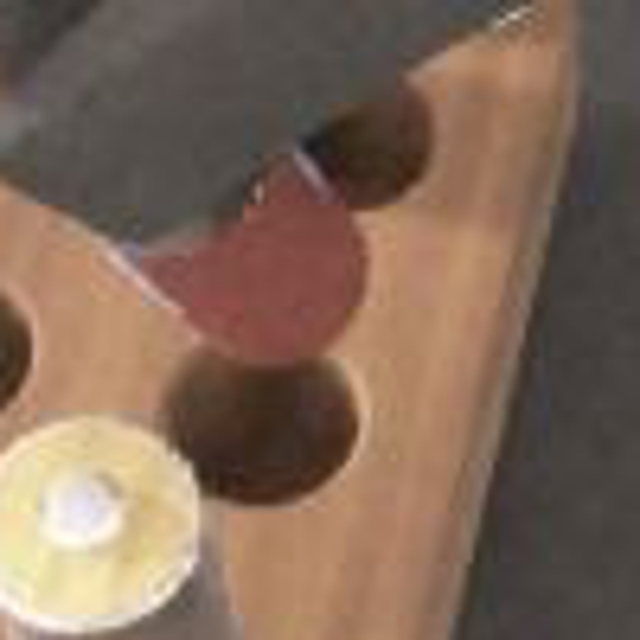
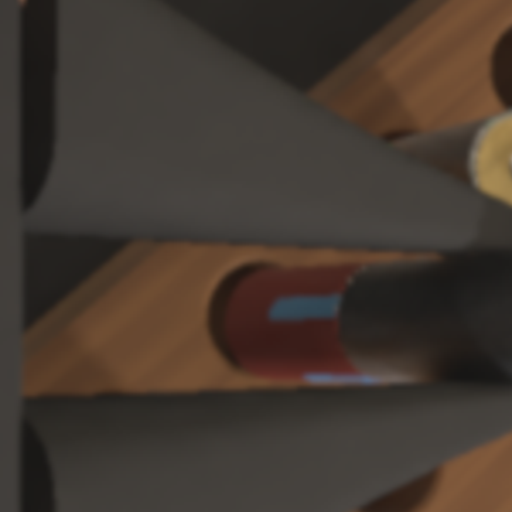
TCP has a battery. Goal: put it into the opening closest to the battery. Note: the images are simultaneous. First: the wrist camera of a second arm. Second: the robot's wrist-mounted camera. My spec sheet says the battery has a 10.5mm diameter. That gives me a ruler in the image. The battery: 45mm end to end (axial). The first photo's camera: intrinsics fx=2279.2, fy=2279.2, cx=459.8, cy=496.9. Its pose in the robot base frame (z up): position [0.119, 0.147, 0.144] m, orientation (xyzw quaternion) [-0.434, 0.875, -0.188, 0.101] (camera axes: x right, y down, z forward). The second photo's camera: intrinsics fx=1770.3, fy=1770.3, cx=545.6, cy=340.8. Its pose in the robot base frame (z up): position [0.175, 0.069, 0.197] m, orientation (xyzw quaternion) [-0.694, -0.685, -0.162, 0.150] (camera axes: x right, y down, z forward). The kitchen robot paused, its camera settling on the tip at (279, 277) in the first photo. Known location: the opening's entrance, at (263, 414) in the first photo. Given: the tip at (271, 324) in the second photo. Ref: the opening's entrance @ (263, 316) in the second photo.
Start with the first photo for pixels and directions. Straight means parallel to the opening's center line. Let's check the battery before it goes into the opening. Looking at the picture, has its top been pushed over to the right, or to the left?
Left
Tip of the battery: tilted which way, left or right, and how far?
14.5° to the right
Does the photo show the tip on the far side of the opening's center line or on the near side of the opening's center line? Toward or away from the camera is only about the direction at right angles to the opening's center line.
Far side
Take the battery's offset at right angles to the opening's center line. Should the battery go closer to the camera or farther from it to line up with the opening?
Closer
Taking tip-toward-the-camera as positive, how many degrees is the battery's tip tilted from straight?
-8.2 degrees
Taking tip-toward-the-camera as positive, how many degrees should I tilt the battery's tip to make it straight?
8.2 degrees
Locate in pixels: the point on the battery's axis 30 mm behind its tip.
(64, 51)
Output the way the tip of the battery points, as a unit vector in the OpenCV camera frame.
[0.23, 0.23, 0.95]
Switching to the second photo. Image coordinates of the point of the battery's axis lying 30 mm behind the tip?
(474, 319)
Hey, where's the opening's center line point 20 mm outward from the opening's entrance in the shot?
(326, 317)
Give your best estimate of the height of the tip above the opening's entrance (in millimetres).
12.2 mm
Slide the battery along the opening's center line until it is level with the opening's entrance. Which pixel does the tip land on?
(235, 323)
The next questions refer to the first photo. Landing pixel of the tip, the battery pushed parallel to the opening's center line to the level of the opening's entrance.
(297, 380)
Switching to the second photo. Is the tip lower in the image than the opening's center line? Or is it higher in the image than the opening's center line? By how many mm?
Lower, 0.7 mm
